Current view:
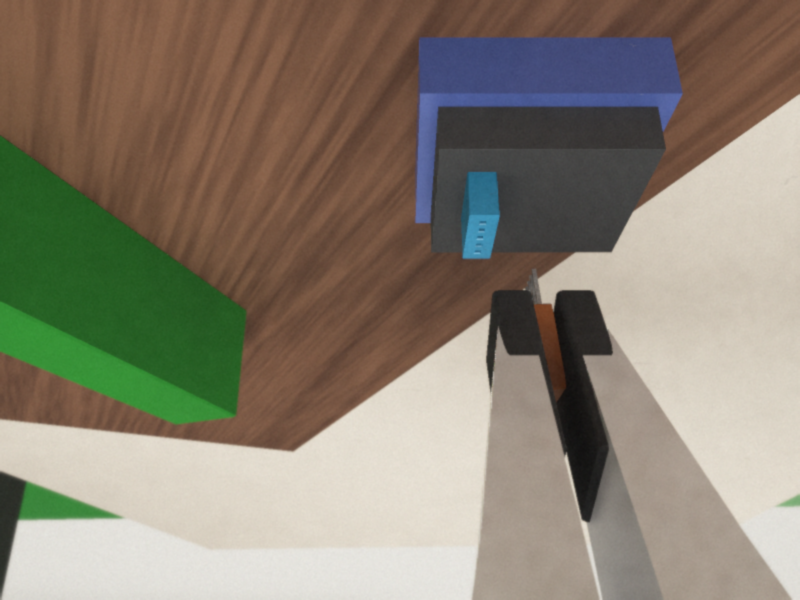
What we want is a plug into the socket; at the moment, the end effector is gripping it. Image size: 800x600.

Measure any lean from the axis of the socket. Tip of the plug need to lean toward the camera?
No
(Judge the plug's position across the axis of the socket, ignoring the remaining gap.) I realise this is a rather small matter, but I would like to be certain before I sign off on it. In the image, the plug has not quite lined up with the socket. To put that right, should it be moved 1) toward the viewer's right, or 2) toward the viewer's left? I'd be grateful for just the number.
2
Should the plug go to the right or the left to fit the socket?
It should go to the left.
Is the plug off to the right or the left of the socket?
It's off to the right.
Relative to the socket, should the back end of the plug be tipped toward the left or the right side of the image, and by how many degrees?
Toward the left side, 4 degrees
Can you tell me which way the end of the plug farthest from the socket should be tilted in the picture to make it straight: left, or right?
Left
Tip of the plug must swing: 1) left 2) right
2
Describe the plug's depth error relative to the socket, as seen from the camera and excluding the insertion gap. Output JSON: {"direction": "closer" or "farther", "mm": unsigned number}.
{"direction": "farther", "mm": 16.2}
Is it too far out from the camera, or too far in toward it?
Too far out from the camera, 16.2 mm.
